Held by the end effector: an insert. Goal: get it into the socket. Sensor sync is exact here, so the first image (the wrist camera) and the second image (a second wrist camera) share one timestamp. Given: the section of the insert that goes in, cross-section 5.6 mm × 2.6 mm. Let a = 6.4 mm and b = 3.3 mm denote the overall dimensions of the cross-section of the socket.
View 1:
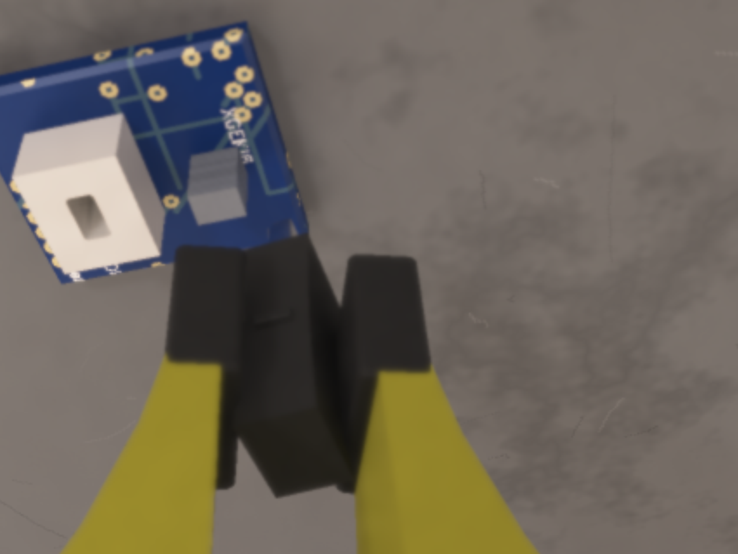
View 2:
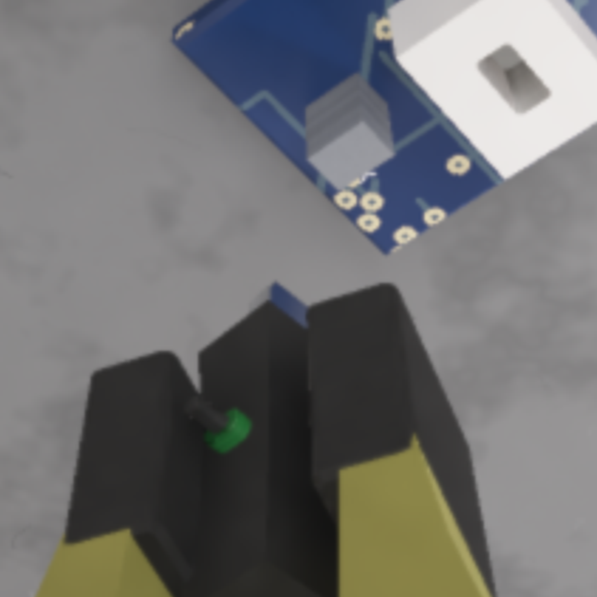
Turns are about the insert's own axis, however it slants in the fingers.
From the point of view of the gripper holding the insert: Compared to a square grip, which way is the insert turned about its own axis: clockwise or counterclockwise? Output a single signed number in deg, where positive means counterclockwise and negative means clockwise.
23
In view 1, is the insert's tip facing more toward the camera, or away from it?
Away
